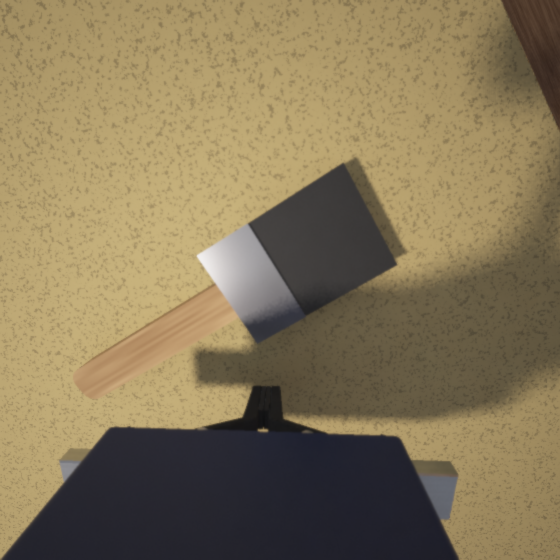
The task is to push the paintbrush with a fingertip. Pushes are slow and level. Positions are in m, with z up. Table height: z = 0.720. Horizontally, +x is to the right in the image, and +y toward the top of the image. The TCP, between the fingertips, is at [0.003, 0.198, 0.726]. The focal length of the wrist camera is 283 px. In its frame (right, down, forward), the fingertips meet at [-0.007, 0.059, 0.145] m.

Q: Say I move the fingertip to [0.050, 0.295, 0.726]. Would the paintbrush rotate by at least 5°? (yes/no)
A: yes

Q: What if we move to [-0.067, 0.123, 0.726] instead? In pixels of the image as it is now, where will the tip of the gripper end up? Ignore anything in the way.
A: [149, 504]

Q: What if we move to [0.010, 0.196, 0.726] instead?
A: [281, 399]
